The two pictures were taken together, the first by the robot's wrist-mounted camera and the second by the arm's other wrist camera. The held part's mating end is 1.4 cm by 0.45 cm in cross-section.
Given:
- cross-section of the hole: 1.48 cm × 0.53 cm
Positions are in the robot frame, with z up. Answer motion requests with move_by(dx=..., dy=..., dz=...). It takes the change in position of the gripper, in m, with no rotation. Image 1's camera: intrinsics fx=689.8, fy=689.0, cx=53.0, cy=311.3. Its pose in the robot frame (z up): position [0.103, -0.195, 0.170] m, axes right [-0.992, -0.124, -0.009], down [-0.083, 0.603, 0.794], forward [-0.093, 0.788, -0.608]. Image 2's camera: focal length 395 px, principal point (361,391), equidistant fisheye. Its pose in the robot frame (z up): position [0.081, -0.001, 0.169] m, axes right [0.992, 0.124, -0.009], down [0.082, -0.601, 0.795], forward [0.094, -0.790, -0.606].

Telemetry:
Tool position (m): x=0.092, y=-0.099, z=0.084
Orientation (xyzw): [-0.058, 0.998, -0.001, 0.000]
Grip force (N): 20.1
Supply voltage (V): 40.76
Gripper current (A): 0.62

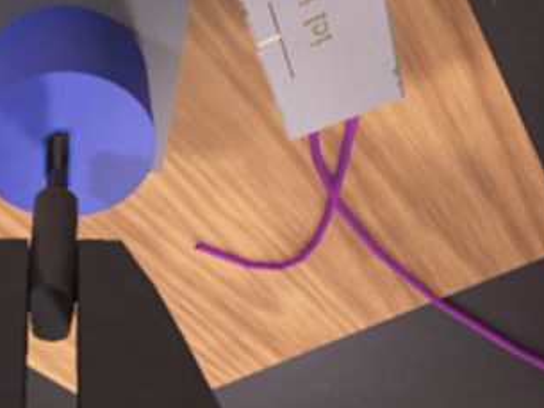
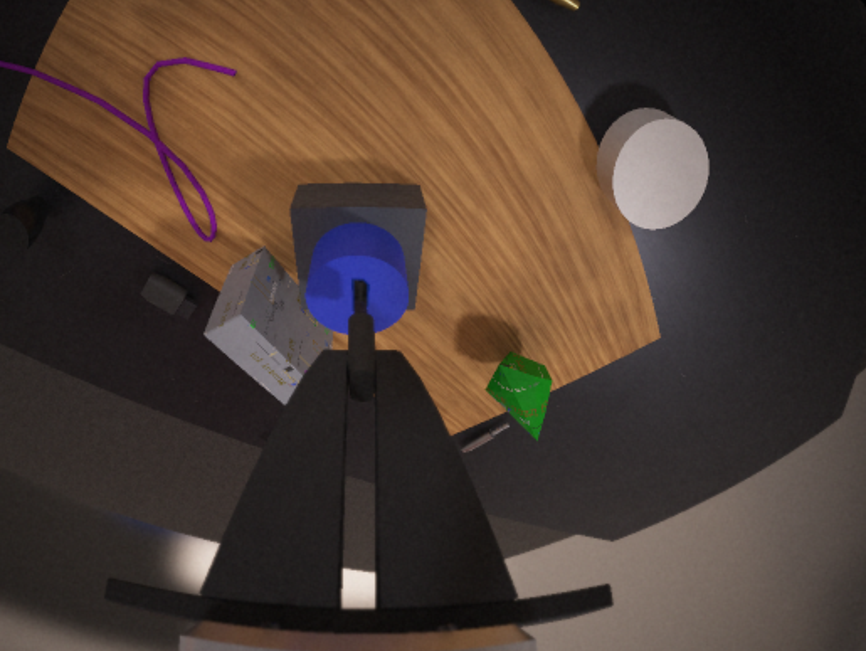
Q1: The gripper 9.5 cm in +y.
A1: move_by(dx=0.000, dy=0.095, dz=0.000)
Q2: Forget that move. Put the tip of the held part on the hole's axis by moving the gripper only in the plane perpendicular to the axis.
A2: move_by(dx=0.000, dy=0.000, dz=0.000)
